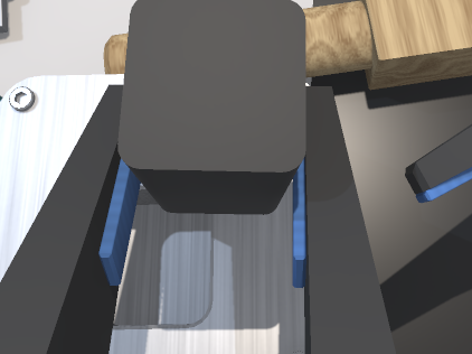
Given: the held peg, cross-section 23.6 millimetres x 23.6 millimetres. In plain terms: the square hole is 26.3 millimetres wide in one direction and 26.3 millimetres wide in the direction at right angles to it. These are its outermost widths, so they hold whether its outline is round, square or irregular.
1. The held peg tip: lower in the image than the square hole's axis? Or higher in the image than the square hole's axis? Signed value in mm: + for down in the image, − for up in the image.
-18.4
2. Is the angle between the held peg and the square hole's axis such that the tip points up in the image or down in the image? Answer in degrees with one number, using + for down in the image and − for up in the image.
-2
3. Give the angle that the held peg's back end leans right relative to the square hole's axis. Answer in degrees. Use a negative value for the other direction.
4
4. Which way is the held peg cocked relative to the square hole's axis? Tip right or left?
left
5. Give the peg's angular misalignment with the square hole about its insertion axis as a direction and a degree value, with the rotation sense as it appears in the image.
clockwise 2 deg
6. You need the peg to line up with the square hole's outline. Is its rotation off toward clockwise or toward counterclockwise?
It's off toward clockwise.
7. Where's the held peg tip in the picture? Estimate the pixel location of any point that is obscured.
(220, 152)
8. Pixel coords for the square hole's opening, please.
(145, 254)
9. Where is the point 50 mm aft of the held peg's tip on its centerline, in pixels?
(215, 80)
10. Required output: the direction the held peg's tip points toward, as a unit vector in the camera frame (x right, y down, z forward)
[-0.06, 0.35, 0.93]
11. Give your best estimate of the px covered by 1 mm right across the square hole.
4.9
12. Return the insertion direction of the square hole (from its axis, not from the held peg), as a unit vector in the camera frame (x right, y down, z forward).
[0.01, 0.38, 0.92]
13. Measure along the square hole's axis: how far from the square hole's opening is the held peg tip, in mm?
Unclear from nearly end-on: about 0 to 14 mm. A side view would settle it.
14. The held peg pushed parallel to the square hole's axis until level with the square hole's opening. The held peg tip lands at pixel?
(224, 163)
